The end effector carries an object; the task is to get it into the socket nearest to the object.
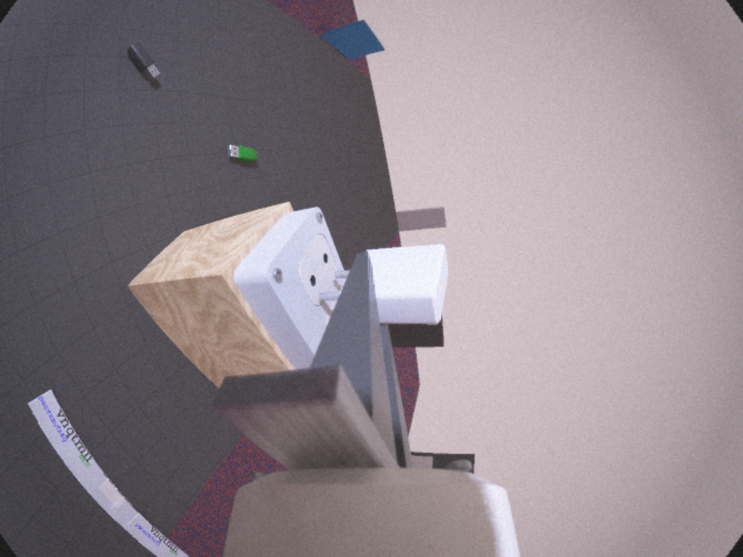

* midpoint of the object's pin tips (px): [328, 284]
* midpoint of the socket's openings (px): [319, 268]
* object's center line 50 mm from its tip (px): [422, 281]
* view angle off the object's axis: 58.0°
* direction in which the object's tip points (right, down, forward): [-0.92, 0.04, 0.39]
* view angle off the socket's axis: 60.9°
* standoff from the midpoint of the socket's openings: 3.3 mm
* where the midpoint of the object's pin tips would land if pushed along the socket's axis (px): [323, 285]
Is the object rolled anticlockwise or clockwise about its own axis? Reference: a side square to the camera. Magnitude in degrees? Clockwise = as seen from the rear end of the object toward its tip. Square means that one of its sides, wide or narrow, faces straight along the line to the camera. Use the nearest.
anticlockwise, 35.2°
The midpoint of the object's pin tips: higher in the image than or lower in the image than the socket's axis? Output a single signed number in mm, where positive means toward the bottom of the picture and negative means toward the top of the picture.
8.7
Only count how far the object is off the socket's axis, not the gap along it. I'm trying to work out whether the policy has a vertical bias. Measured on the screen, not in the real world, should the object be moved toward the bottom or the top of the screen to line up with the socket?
Top
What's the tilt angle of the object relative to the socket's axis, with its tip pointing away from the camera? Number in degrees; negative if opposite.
4.5
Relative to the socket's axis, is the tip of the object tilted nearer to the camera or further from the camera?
further
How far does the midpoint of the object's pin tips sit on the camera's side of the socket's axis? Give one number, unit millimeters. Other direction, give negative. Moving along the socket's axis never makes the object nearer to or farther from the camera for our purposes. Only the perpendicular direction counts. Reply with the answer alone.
-2.8
